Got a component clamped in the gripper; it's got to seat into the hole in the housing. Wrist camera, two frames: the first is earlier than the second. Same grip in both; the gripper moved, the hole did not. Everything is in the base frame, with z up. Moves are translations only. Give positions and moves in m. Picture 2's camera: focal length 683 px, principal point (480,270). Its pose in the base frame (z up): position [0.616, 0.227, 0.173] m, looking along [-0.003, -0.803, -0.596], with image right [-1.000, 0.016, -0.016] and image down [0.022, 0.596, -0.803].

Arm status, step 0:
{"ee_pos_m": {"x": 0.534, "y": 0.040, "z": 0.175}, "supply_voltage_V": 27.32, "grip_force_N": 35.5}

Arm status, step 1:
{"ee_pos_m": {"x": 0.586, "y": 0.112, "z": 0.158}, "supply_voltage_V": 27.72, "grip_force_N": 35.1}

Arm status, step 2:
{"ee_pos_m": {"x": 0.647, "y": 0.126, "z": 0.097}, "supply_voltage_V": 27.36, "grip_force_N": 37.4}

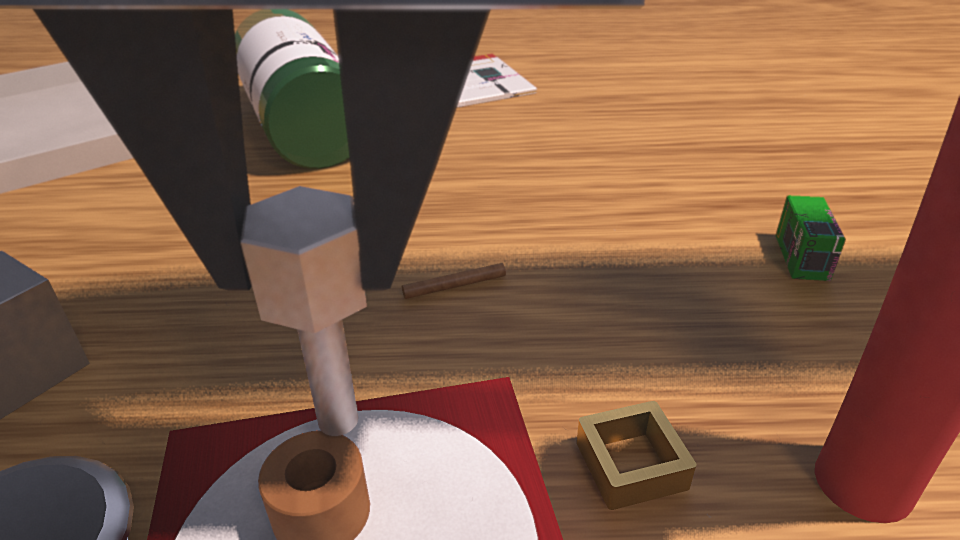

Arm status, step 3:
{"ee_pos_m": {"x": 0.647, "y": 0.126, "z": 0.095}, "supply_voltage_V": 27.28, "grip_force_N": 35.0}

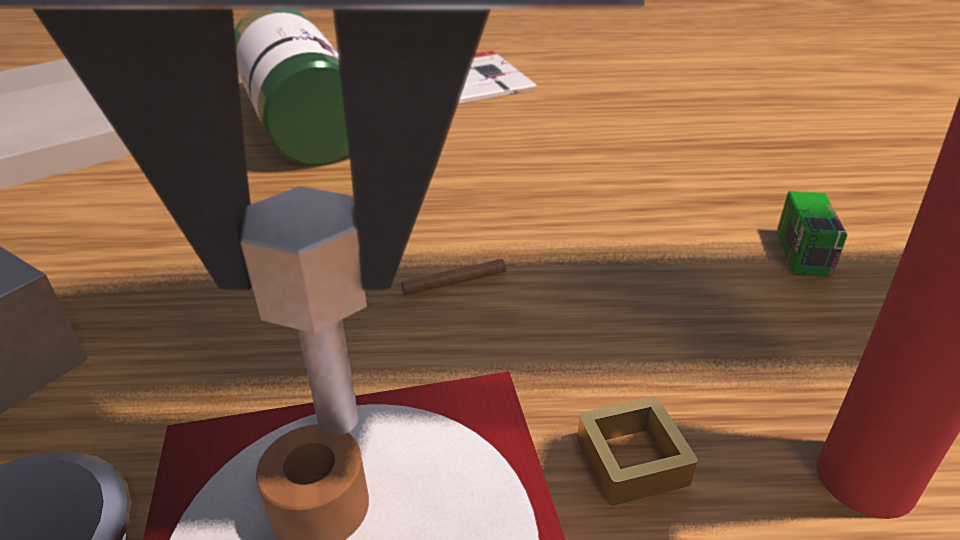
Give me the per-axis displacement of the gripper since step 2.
{"x": 0.000, "y": 0.000, "z": -0.002}
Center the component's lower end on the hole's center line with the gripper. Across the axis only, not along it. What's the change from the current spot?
{"x": 0.004, "y": 0.011, "z": 0.000}
